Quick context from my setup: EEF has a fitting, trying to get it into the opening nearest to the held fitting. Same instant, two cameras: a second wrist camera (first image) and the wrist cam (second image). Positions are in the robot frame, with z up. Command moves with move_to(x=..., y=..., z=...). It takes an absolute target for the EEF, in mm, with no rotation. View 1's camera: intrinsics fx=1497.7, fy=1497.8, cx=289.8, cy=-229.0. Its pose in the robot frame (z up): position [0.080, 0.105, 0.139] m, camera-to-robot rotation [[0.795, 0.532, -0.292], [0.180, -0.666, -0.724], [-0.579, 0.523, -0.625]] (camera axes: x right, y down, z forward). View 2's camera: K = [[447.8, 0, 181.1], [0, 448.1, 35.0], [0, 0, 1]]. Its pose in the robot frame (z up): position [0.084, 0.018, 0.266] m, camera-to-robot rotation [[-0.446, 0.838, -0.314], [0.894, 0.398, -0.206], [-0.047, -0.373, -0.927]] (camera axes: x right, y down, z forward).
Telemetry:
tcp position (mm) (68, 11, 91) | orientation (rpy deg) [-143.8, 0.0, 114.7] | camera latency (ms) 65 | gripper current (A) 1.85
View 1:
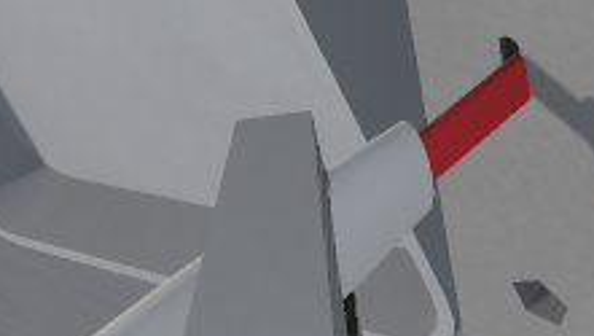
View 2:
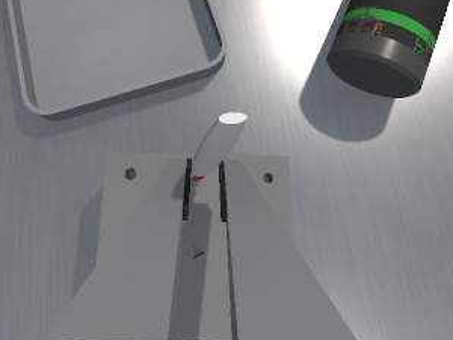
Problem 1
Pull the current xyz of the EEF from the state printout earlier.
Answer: (68, 11, 91)
